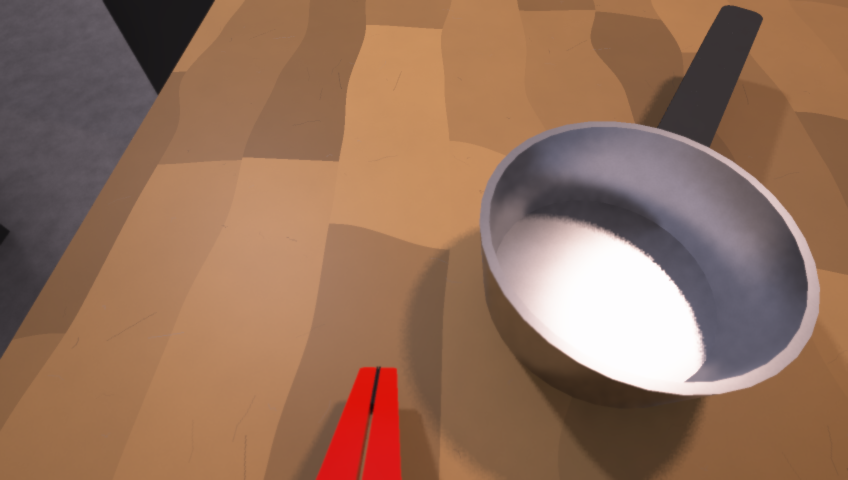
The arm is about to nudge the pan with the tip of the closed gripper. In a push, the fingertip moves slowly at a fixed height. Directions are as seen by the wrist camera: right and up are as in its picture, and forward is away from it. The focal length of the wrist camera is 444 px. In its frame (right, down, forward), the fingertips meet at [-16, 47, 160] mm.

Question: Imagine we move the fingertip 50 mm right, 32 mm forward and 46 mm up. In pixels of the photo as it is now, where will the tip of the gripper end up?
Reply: [501, 243]

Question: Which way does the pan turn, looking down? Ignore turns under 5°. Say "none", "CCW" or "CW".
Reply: CW
